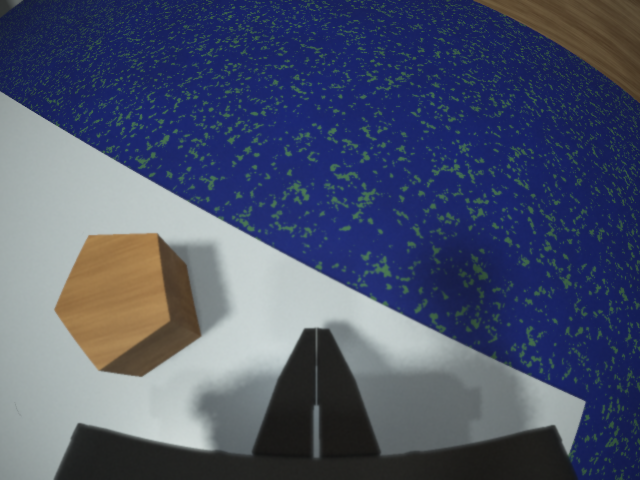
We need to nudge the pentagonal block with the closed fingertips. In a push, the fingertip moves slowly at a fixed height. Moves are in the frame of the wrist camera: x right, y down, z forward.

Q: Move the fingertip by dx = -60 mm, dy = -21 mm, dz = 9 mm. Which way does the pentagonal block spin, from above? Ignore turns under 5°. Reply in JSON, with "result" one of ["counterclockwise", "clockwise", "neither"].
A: {"result": "counterclockwise"}

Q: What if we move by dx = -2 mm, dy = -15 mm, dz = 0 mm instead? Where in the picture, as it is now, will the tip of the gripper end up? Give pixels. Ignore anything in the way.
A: (310, 283)

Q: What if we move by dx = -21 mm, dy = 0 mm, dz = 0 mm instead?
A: (249, 330)

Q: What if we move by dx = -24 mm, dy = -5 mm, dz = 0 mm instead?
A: (240, 314)

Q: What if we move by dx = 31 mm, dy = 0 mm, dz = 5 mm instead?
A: (410, 325)
